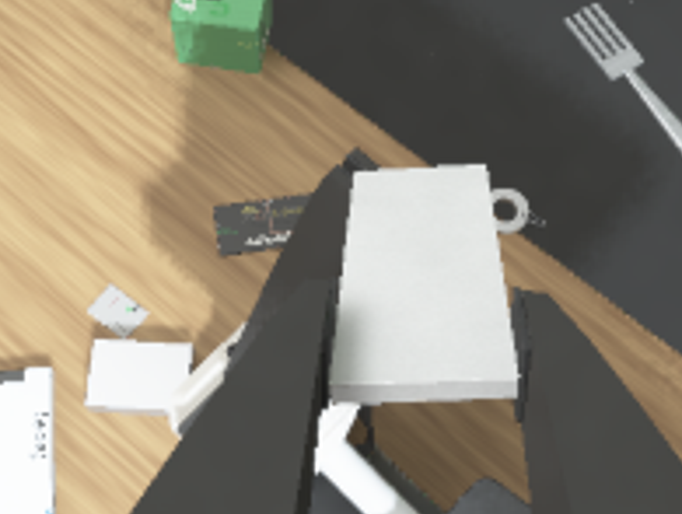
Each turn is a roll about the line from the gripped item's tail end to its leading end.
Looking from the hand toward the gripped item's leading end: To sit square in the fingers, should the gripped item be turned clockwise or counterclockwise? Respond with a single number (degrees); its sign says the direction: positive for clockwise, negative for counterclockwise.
7

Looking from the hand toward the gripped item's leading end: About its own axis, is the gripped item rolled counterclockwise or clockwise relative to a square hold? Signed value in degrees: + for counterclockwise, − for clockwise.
7

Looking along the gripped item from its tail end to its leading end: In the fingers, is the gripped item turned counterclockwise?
Yes
